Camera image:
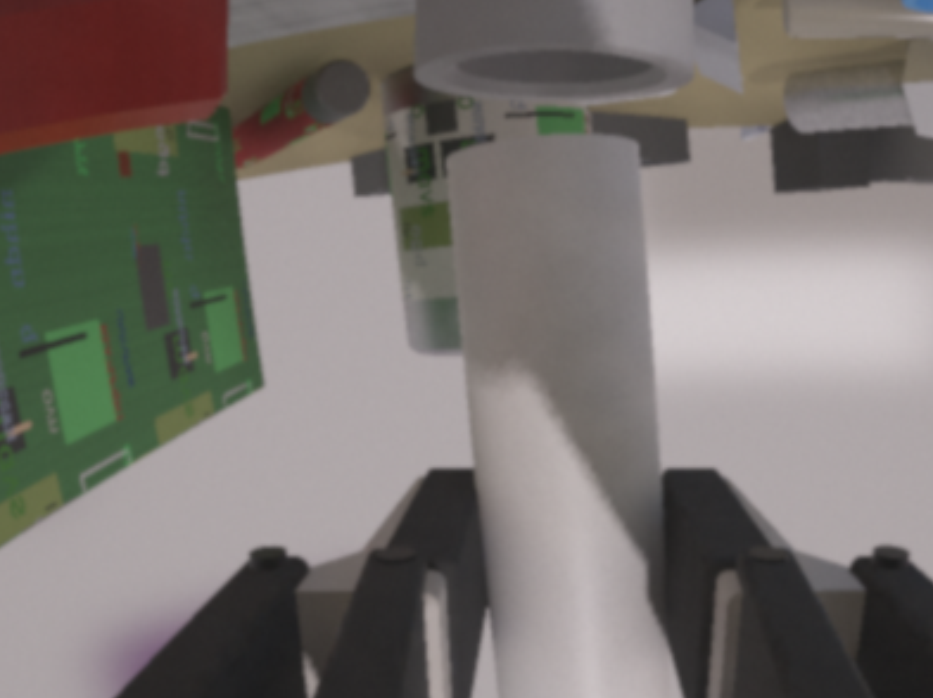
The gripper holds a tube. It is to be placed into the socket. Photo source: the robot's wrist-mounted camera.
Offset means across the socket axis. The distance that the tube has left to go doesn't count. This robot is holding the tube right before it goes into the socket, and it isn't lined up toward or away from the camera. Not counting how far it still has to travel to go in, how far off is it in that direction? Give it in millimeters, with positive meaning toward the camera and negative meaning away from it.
+4.8 mm
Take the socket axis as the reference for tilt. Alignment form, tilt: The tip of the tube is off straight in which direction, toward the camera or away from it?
The tip is off straight by 2° away from the camera.
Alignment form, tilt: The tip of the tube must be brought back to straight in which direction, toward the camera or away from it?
The tip must be brought back 2° toward the camera.
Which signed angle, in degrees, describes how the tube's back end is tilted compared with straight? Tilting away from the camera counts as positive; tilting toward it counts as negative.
-2°
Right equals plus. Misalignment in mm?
-1.8 mm
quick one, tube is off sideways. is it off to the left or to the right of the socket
to the left
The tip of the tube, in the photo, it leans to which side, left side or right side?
left
